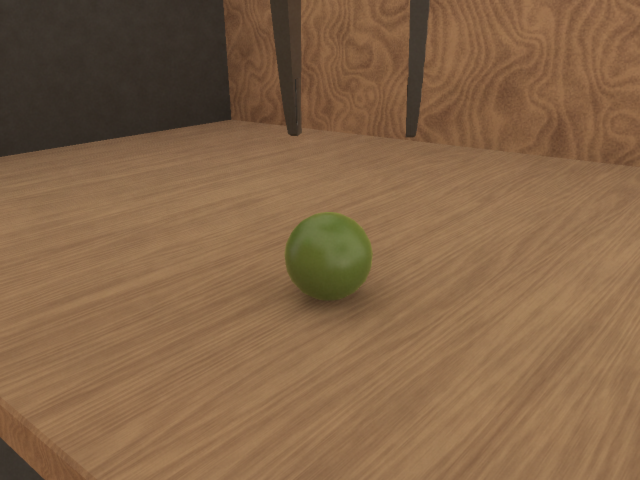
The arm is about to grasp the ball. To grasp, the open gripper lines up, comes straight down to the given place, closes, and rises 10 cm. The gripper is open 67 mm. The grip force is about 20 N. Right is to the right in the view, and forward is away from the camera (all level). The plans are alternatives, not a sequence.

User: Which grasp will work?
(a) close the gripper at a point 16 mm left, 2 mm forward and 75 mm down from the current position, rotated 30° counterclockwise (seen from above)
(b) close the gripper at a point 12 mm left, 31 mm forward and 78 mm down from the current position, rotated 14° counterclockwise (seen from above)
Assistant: (a)

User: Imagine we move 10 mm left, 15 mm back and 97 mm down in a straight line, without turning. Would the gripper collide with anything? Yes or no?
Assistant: Yes

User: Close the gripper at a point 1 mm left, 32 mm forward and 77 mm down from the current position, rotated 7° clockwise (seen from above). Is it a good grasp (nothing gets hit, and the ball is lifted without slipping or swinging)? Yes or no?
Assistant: No

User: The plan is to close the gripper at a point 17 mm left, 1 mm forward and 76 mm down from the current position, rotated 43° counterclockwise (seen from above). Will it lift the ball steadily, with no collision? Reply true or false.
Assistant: true

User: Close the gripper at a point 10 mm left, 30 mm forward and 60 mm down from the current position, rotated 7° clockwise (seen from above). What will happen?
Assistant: The fingers miss it, and close on air.

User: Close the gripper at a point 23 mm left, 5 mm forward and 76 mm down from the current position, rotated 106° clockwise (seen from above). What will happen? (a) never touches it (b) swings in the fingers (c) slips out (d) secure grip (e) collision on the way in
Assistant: d

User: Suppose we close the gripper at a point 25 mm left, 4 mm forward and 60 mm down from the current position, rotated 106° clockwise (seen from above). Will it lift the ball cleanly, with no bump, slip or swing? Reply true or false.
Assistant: false

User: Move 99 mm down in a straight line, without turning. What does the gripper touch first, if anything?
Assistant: The ball

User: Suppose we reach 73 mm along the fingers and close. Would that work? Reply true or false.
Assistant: false

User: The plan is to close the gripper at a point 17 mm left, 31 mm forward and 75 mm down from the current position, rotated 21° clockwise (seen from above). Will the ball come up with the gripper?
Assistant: No.
